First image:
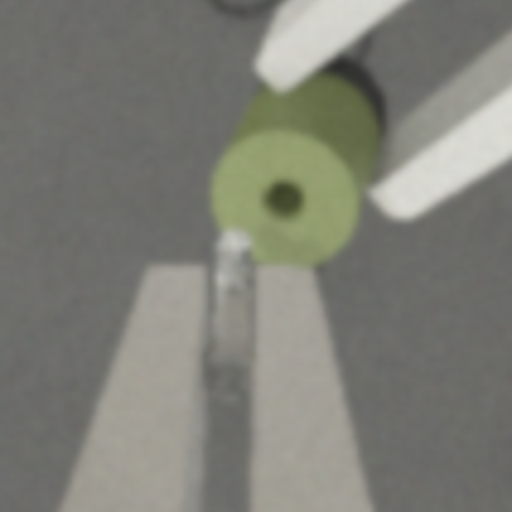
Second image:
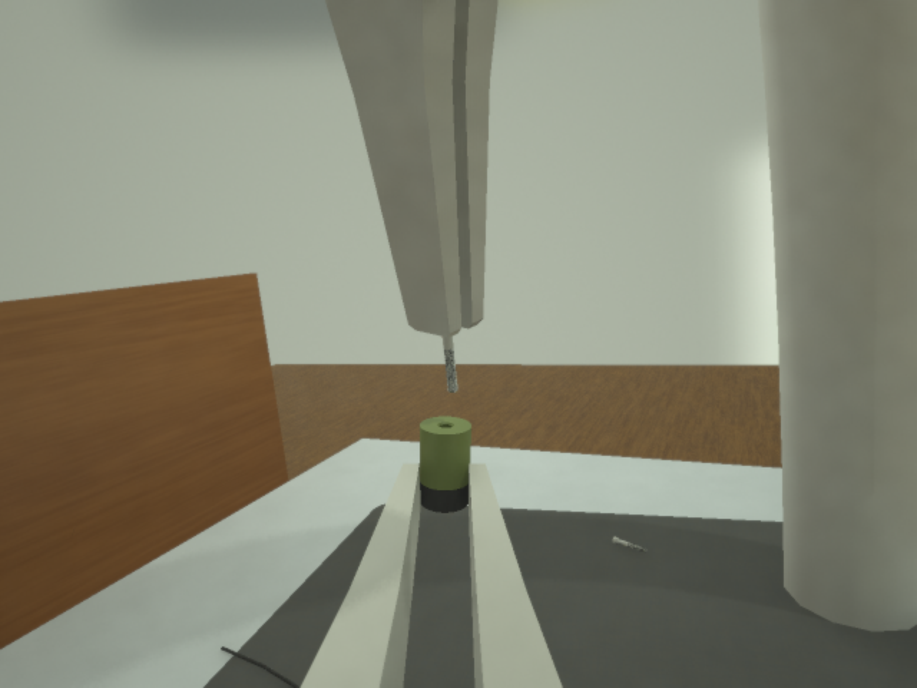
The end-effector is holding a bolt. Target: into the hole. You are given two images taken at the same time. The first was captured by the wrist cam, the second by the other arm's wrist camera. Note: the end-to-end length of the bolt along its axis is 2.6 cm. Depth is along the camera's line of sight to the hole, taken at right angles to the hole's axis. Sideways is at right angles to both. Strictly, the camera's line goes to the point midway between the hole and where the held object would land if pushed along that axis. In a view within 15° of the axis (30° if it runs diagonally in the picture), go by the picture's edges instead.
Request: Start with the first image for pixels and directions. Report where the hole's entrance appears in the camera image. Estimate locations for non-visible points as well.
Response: (284, 200)
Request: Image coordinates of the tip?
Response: (235, 242)
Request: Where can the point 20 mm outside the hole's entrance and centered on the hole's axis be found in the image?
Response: (245, 292)
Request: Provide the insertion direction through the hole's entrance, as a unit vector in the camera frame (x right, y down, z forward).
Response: [0.17, -0.25, 0.95]
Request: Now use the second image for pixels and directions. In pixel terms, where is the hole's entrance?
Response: (445, 425)
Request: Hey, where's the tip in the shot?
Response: (452, 390)
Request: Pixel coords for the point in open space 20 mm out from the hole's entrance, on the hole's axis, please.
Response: (446, 358)
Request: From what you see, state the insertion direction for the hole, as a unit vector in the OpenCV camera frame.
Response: [-0.02, 0.98, 0.20]
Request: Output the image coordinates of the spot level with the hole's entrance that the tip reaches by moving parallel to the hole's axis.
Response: (452, 422)
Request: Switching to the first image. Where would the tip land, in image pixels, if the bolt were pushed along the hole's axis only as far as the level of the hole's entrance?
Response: (254, 200)
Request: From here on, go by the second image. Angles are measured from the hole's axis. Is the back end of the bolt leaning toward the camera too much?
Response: Yes
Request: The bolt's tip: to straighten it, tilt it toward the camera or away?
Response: Toward, by 8°.
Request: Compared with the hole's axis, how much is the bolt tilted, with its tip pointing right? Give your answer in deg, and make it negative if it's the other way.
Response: 7
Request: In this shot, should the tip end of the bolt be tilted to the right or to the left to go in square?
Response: It should be tilted to the left.
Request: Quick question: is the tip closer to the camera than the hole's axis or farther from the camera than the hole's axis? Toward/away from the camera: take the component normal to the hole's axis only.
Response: Farther
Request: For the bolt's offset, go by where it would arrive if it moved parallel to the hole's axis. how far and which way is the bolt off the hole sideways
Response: 1.9 mm right
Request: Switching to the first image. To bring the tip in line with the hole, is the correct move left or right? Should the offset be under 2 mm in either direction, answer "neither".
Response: Right
